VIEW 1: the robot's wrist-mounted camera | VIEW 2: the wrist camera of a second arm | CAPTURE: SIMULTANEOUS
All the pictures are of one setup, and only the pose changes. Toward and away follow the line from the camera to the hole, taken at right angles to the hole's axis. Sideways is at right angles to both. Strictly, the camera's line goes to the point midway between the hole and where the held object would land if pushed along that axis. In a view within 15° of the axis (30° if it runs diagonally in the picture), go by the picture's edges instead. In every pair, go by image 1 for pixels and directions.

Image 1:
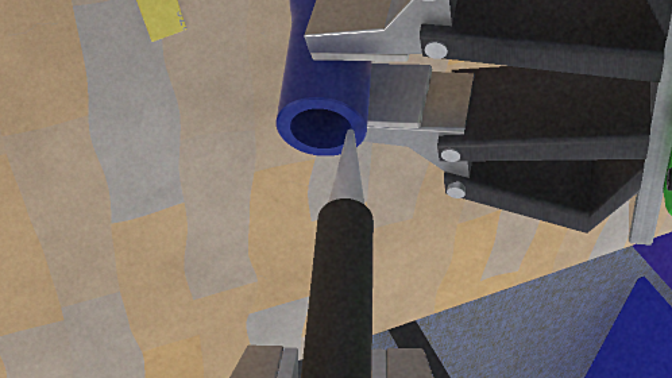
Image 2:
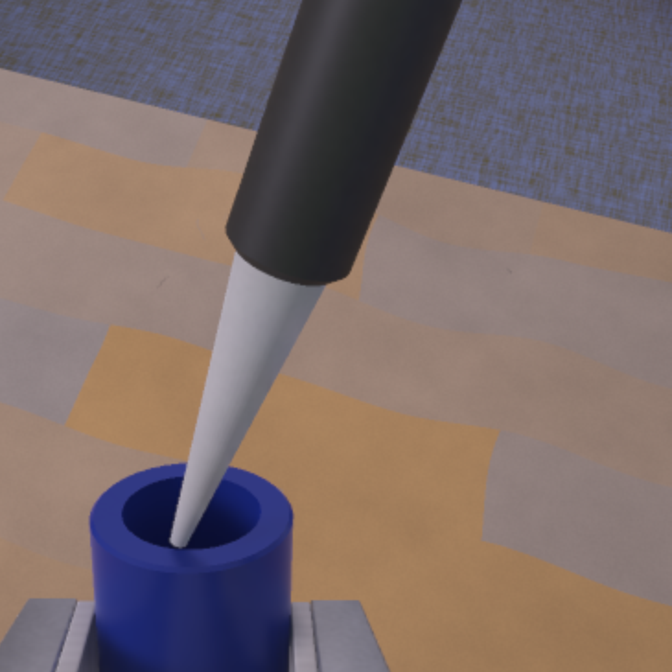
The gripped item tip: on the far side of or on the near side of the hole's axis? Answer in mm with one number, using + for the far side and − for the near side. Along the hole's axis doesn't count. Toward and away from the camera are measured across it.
-0.8
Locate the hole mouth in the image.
[321, 129]

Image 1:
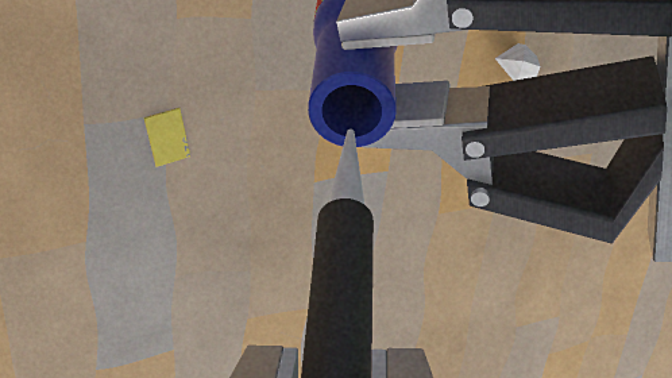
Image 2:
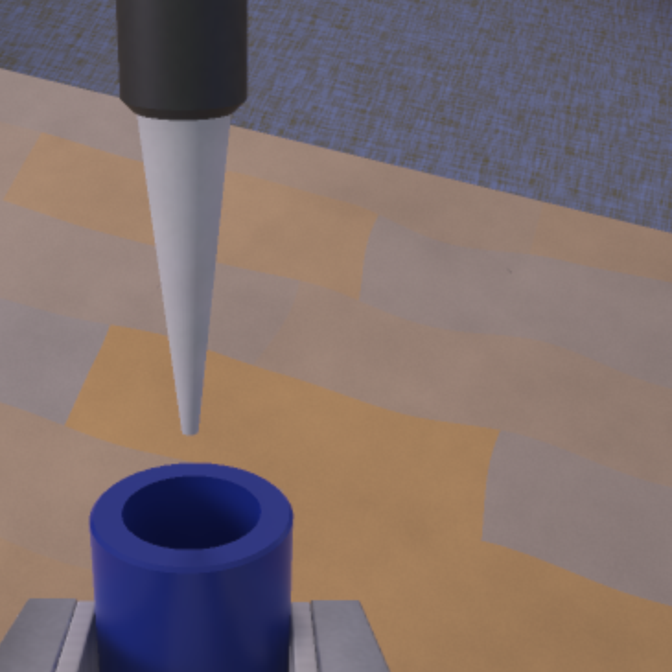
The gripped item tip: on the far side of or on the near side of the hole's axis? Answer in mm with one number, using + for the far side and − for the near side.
0.0
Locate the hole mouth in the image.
[351, 111]

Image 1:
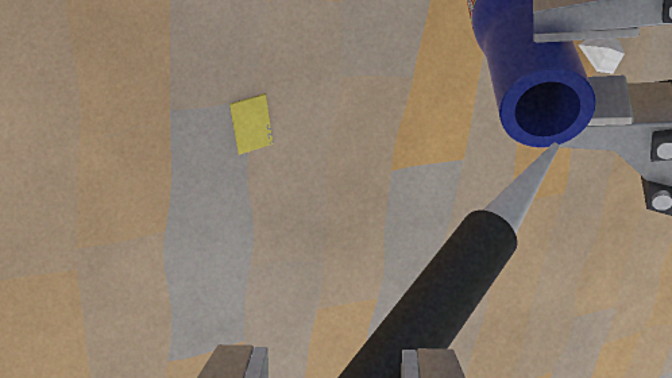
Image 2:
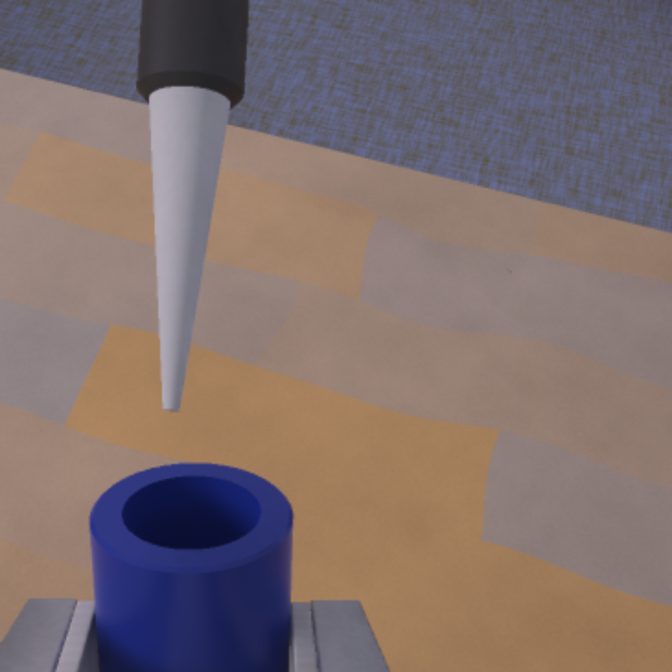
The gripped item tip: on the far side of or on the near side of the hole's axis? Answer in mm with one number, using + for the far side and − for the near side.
1.7
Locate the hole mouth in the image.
[547, 109]

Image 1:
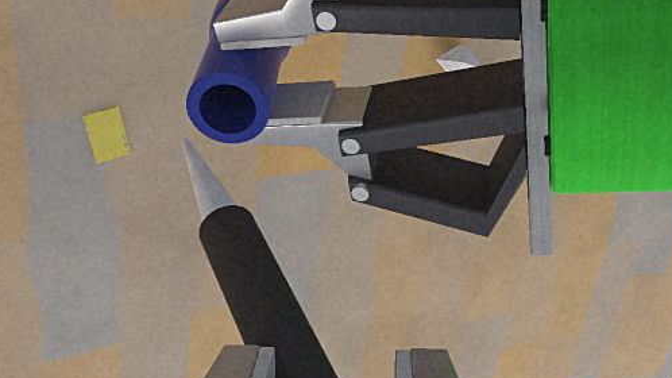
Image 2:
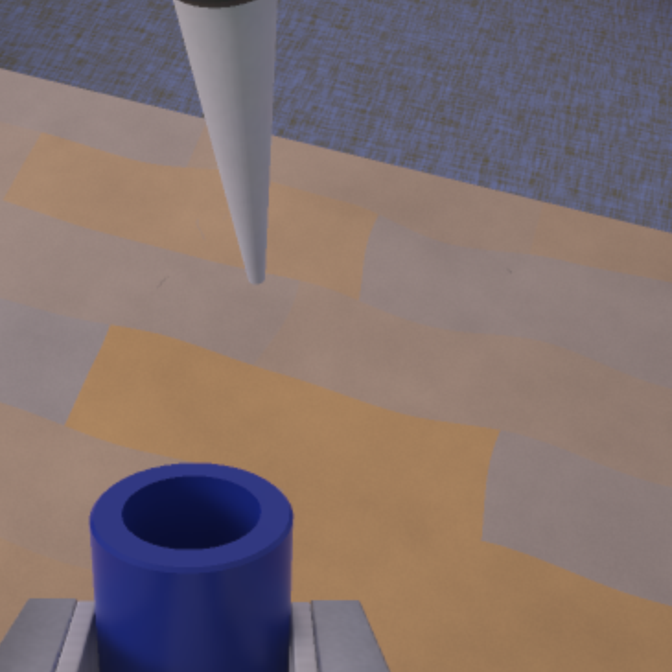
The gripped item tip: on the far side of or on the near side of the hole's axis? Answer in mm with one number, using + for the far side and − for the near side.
-3.3
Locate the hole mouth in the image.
[227, 109]

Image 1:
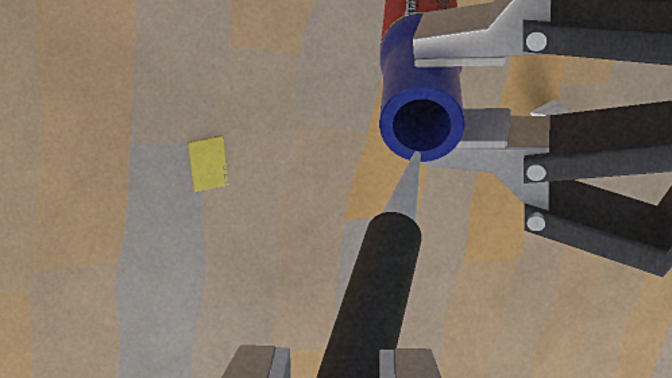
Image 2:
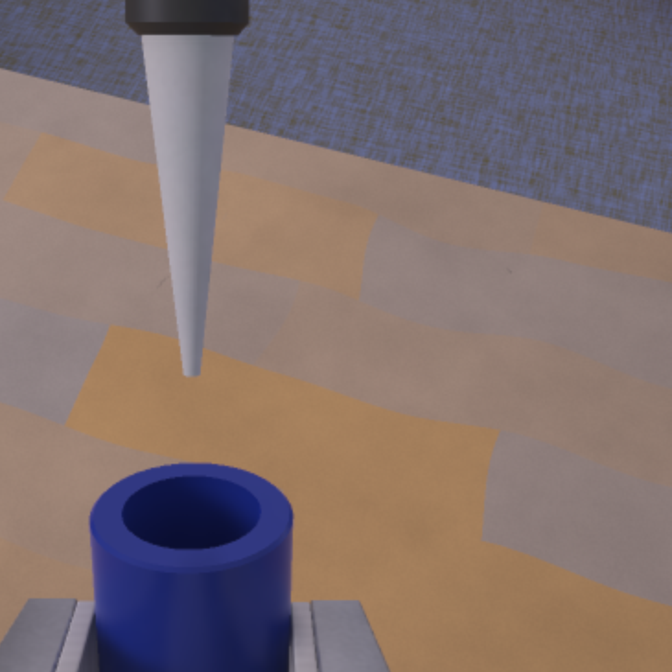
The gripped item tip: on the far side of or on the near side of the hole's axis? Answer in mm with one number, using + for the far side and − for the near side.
-0.1
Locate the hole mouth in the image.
[421, 125]

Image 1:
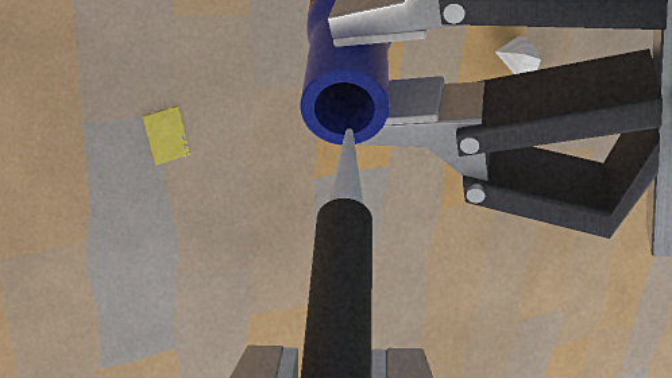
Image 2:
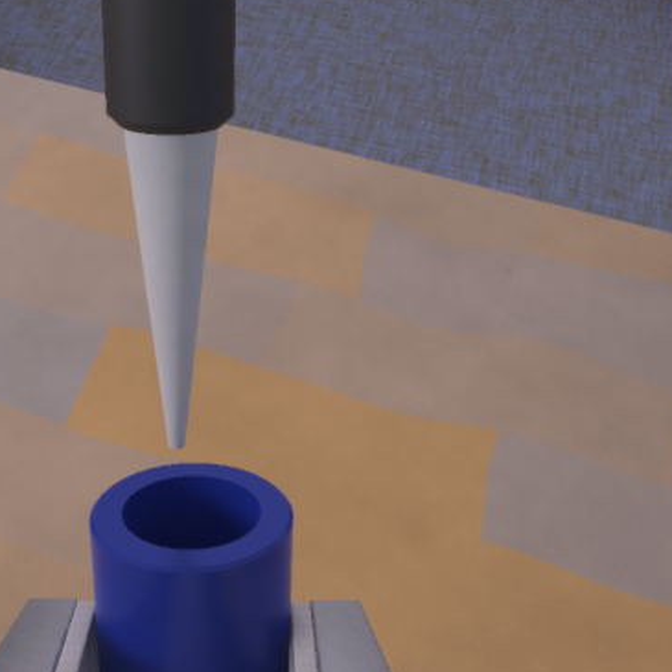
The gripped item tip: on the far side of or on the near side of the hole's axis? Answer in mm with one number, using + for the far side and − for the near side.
0.9
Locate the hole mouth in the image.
[344, 109]
